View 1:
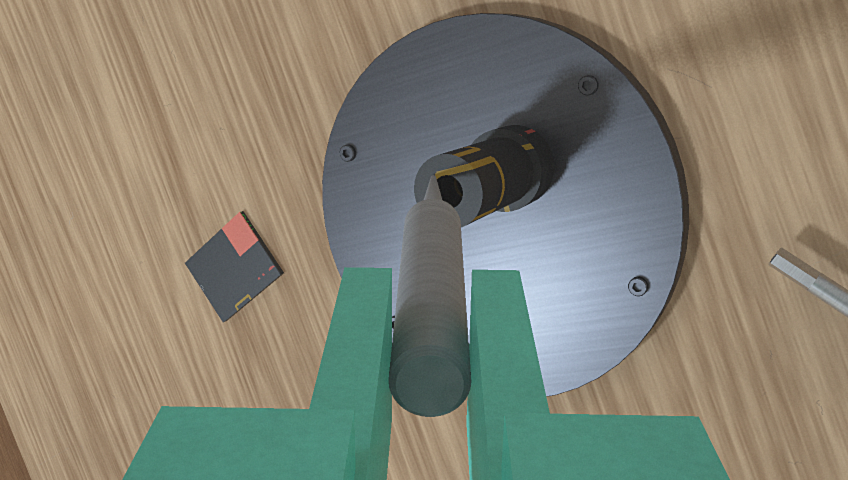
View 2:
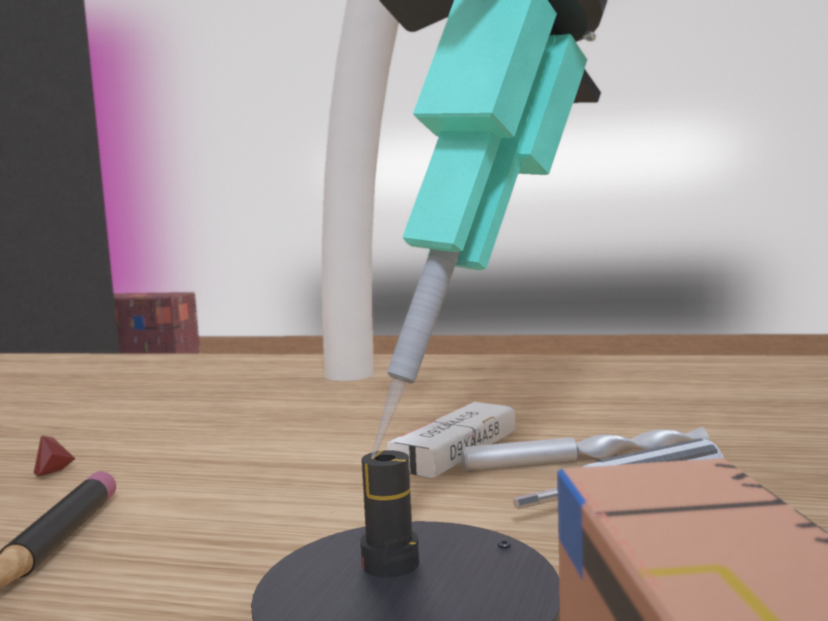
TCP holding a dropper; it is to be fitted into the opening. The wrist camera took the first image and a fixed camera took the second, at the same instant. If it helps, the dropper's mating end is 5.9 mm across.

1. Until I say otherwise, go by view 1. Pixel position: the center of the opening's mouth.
[447, 192]
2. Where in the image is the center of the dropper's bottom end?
[433, 177]
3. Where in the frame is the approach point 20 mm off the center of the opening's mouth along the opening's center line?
[402, 209]
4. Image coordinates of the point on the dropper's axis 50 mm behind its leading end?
[431, 267]
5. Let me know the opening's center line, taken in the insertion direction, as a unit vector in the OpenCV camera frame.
[0.47, -0.22, 0.86]
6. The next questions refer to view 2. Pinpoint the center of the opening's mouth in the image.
[385, 457]
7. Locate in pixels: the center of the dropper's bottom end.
[372, 457]
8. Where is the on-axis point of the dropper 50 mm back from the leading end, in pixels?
[419, 325]
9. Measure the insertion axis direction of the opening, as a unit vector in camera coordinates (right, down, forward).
[0.05, 0.99, 0.14]
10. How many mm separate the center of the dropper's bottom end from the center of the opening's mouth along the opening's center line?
0.4 mm
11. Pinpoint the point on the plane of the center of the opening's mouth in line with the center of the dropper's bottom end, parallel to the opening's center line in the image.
[372, 459]
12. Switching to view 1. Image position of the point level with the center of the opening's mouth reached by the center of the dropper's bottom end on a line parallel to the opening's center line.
[434, 177]
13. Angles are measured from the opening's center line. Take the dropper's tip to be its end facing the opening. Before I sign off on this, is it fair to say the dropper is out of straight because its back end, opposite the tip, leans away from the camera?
No
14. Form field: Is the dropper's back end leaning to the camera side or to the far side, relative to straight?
The back end leans 23° to the camera side.
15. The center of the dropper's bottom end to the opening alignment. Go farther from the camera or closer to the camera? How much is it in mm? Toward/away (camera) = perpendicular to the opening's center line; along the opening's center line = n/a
Closer, 1.9 mm
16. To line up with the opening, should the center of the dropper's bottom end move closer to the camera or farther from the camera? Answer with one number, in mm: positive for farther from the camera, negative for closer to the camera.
-1.9
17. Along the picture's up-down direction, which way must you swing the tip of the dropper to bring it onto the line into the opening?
Downward
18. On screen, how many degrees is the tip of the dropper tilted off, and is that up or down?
17°, up
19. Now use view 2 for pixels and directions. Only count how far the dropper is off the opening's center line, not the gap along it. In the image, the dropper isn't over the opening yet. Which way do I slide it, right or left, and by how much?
Right, 4.4 mm
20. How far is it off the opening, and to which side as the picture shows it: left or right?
4.4 mm to the left
